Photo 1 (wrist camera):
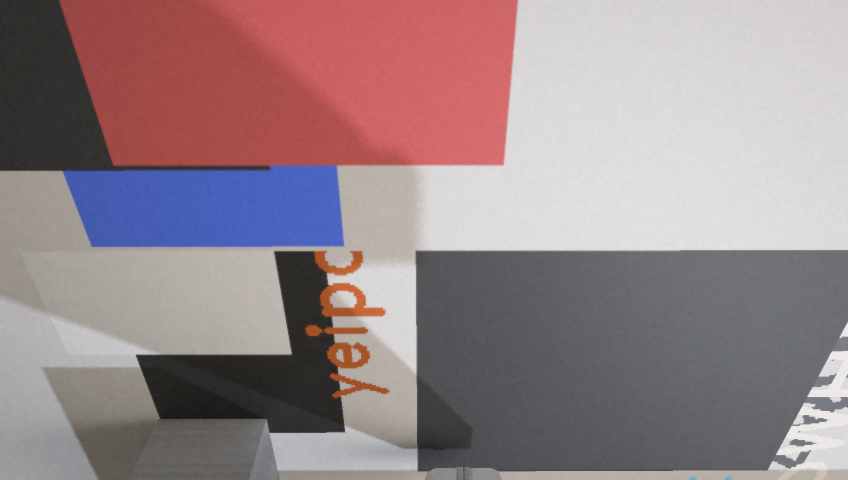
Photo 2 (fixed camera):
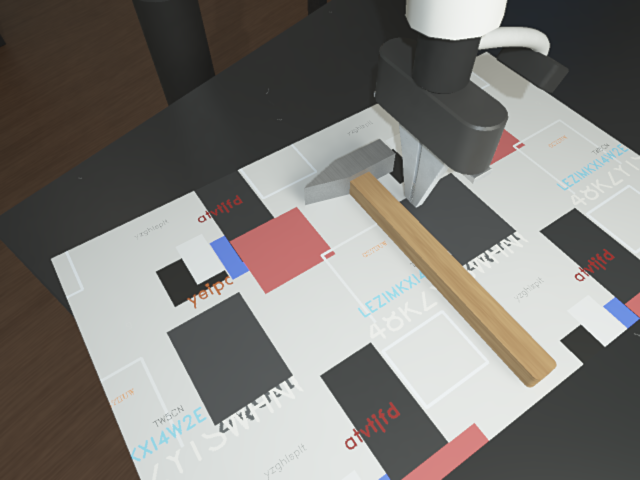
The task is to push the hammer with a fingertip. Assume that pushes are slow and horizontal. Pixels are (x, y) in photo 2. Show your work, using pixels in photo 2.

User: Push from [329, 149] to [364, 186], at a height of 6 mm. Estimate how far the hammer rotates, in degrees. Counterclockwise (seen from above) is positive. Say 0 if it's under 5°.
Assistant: Center of mass: [364, 182]
The line of the push goes through the center of mass.
That leaves almost no lever to turn it.
Answer: 0
